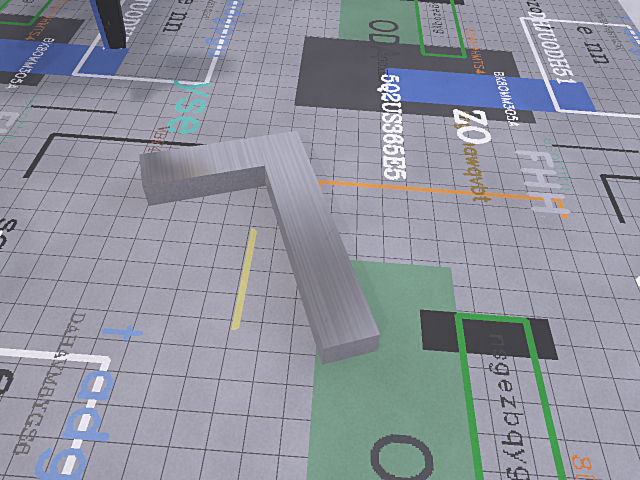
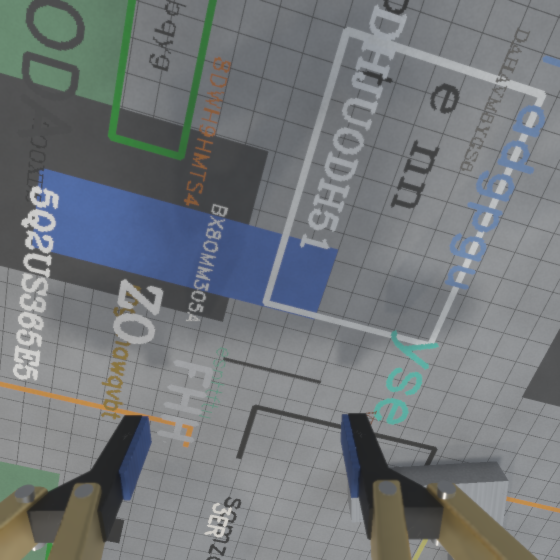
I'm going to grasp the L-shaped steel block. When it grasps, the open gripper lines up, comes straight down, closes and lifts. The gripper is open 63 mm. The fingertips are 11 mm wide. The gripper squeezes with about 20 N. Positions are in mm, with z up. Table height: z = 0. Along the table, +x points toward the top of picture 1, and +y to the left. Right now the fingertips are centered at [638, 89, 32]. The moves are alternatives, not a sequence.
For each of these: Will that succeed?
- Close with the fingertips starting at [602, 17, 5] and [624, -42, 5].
No
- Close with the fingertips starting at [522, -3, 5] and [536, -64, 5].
Yes
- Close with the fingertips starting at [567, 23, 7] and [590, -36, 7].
Yes
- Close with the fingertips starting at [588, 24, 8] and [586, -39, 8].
No
